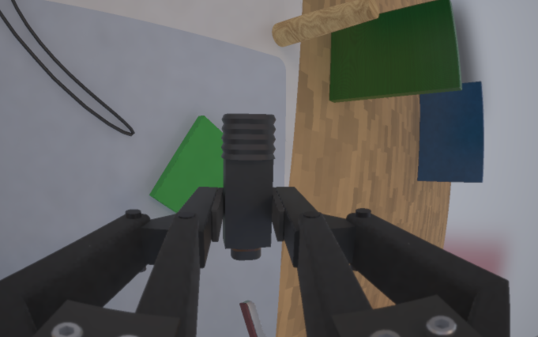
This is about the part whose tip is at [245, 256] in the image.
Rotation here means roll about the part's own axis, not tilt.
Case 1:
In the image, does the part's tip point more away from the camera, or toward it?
Away
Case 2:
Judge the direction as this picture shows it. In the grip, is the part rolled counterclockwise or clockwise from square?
Counterclockwise
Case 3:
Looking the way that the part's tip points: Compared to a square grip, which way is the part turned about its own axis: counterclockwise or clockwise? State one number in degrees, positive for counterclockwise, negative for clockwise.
8
